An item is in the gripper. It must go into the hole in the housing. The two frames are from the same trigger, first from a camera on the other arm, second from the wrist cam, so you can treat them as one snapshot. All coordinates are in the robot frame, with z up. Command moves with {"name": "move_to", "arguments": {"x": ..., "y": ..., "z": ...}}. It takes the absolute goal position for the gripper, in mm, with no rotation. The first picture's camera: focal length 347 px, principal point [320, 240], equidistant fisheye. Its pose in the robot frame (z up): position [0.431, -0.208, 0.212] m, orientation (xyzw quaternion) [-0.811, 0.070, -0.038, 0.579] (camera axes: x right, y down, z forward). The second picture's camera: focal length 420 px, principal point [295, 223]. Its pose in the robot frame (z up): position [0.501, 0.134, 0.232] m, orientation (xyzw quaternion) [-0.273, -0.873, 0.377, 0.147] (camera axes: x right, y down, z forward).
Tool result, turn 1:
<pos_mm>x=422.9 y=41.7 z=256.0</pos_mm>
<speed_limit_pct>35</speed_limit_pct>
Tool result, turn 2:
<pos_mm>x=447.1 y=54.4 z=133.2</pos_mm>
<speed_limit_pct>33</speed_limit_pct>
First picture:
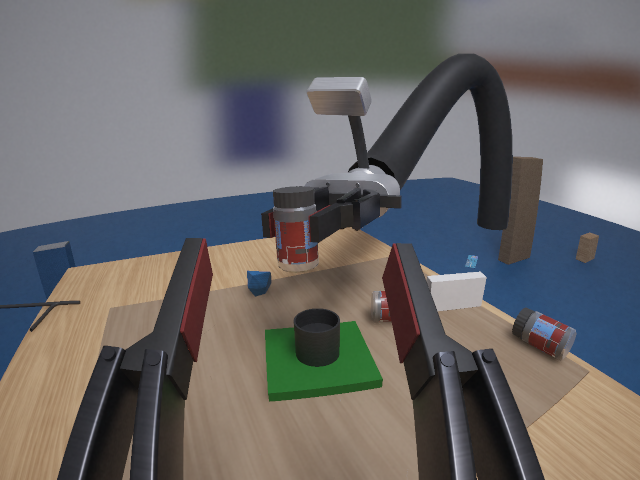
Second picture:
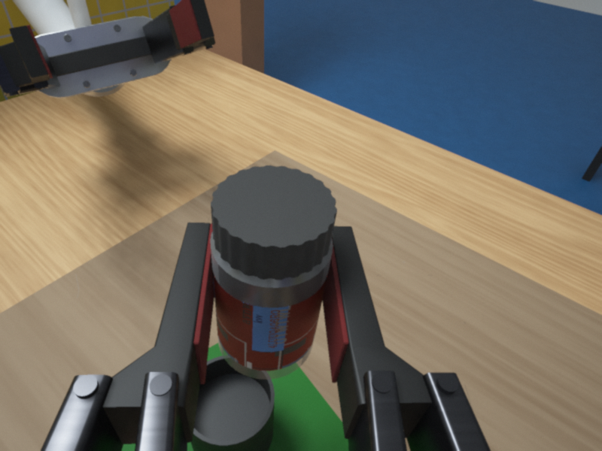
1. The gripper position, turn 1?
x=422.9 y=41.7 z=256.0

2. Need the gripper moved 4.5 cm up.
{"name": "move_to", "arguments": {"x": 447.1, "y": 54.4, "z": 178.2}}
